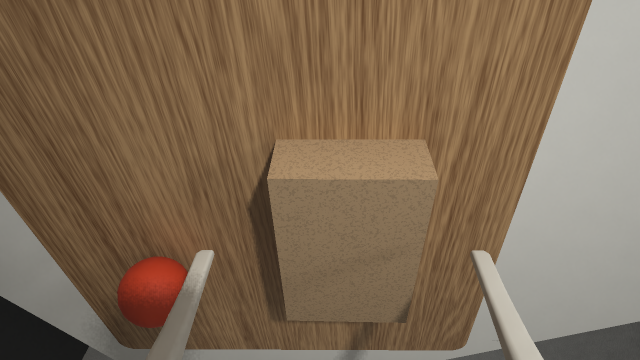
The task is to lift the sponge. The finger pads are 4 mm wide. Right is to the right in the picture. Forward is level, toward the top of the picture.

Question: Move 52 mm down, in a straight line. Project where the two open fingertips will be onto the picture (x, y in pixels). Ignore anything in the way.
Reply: (239, 173) and (441, 171)

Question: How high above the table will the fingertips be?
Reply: -11 mm

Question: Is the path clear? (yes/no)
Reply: no
